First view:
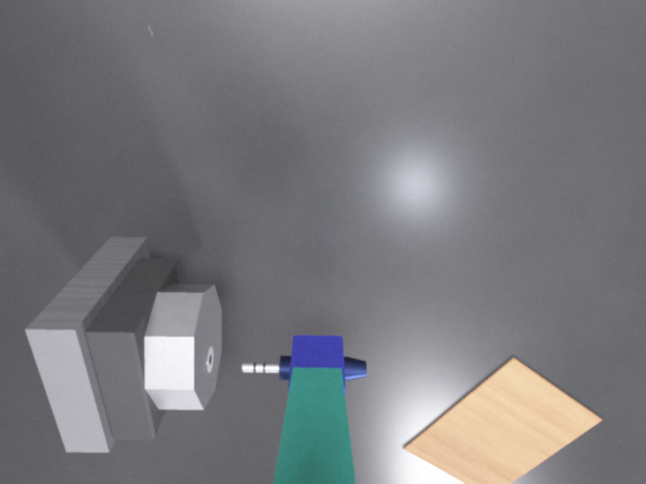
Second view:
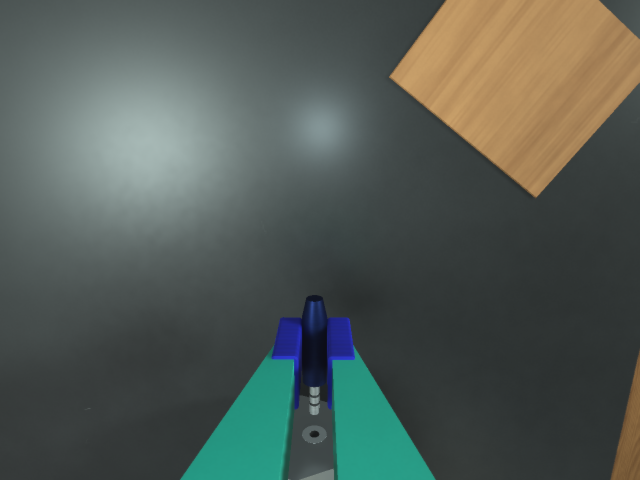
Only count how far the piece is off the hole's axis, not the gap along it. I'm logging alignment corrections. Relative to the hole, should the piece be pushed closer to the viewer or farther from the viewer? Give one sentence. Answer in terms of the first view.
It should be pushed farther from the viewer.

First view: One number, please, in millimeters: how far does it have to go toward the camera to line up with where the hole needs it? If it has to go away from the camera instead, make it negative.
-2.9 mm

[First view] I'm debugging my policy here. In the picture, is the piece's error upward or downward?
Downward

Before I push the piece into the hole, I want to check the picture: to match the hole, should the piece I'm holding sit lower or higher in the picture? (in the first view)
higher

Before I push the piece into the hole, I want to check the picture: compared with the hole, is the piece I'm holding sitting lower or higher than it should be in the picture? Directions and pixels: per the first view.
lower
